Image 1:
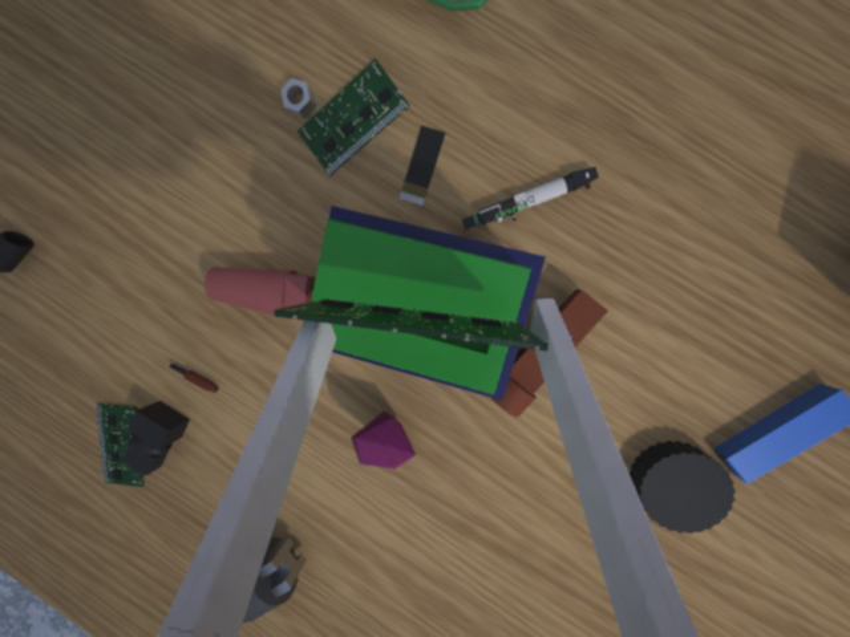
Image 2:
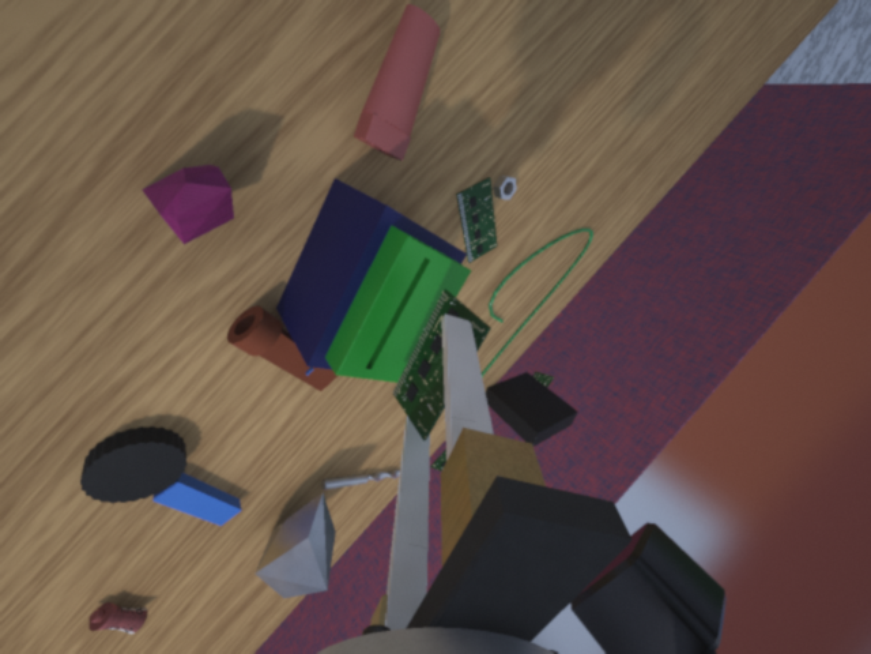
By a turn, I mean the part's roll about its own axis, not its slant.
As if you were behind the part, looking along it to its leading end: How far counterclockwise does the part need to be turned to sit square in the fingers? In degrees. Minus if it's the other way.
9

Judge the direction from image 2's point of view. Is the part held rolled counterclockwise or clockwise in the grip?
Clockwise

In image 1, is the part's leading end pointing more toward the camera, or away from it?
Away

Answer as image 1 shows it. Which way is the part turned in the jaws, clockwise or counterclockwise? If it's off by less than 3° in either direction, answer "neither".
Clockwise

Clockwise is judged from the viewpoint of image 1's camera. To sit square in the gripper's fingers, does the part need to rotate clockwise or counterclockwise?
Counterclockwise
